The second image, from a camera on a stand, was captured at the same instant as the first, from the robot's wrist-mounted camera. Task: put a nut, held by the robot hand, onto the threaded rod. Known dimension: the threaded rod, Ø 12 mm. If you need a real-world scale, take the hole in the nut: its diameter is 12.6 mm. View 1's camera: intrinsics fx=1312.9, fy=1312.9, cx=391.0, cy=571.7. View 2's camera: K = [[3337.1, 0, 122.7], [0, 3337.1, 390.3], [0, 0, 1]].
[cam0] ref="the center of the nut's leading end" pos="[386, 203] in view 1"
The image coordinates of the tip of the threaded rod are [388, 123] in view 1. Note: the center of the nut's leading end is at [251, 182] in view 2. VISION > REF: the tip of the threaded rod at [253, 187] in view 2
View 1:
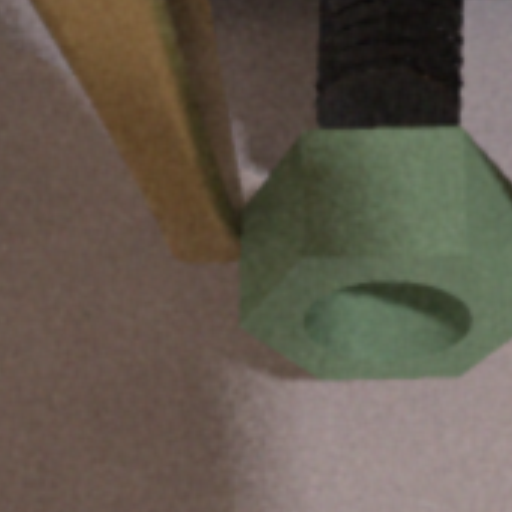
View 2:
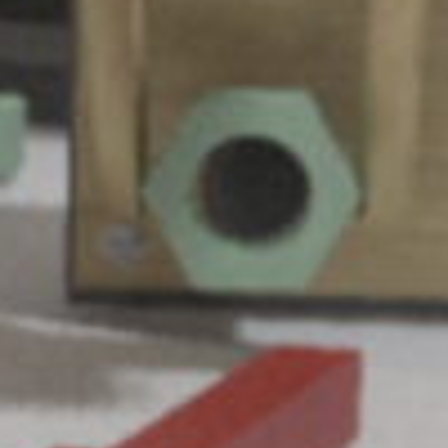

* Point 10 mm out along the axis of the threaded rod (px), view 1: [385, 234]
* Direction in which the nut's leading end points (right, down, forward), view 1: [-0.01, -0.96, 0.29]
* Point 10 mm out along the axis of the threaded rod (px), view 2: [249, 200]
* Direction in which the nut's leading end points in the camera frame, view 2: [0.04, -0.19, 0.98]
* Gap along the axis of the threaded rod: 8.4 mm
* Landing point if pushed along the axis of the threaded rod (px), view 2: [254, 171]
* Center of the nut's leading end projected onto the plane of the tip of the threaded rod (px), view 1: [388, 109]
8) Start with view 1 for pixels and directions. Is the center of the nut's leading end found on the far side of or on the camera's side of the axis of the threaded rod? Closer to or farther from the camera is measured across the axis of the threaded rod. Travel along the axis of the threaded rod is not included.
Camera's side
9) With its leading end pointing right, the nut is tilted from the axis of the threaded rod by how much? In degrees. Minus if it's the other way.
-2.1
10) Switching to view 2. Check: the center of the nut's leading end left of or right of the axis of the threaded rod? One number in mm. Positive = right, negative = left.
0.1
